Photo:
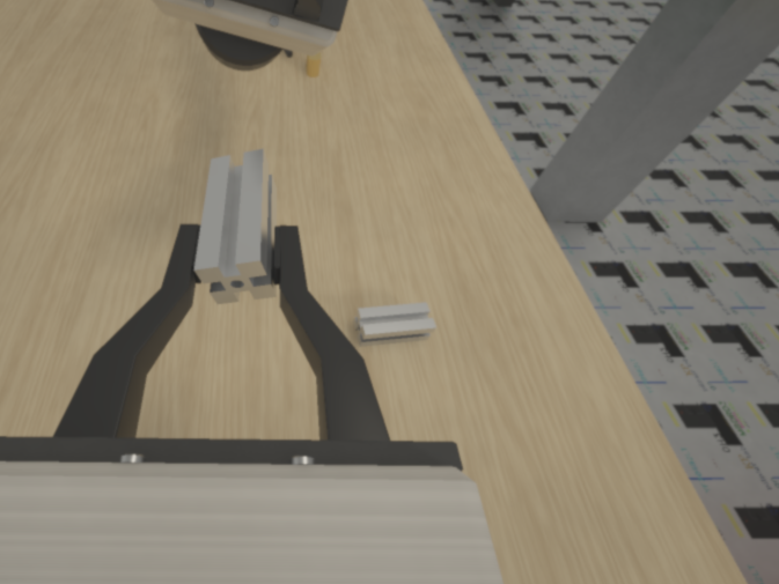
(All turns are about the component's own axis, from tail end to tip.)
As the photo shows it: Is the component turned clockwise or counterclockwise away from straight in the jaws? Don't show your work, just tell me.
counterclockwise
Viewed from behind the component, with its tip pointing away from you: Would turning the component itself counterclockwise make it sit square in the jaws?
no
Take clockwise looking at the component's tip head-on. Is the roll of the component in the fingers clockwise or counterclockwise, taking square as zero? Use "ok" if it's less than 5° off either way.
clockwise
